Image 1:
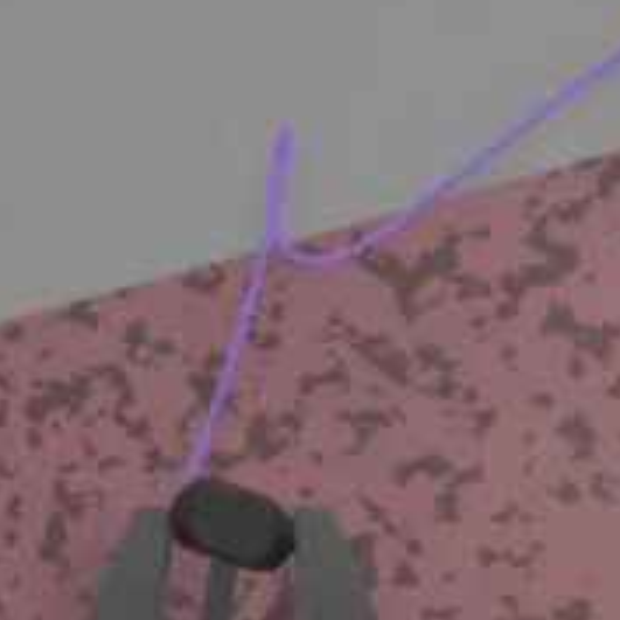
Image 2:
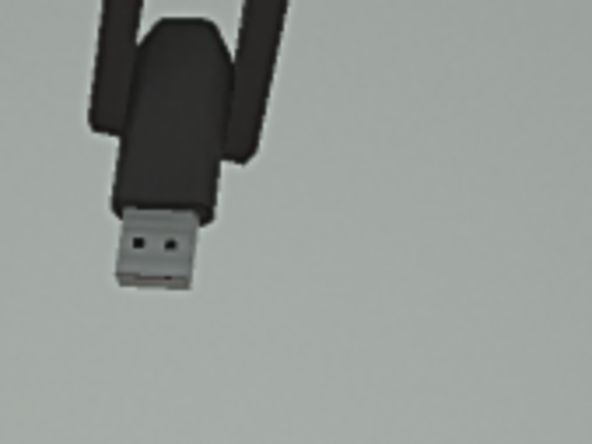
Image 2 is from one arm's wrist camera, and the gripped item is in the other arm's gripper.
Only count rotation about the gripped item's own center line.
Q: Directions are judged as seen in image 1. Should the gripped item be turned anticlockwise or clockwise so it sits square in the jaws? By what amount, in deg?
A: 19° anticlockwise

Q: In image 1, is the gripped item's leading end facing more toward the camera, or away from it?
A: Away

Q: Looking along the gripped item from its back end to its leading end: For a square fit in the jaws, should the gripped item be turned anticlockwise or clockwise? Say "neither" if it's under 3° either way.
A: Anticlockwise

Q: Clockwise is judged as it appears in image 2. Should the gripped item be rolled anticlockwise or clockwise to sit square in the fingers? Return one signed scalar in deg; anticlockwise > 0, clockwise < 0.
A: -19
